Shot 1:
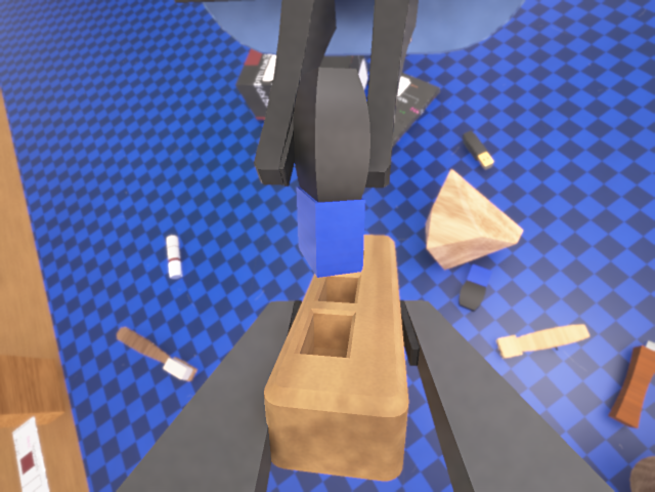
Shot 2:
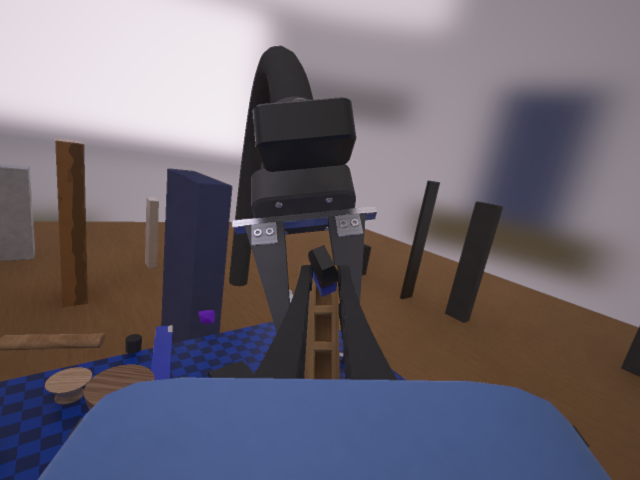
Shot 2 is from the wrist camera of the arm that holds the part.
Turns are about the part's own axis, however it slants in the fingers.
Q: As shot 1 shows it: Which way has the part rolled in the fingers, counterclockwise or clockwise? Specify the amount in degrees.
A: Counterclockwise, 25°
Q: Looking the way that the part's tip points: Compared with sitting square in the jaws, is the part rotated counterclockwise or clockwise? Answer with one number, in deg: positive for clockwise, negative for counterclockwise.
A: -25
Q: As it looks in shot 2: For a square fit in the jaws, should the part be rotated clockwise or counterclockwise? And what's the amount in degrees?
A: Clockwise, 25°
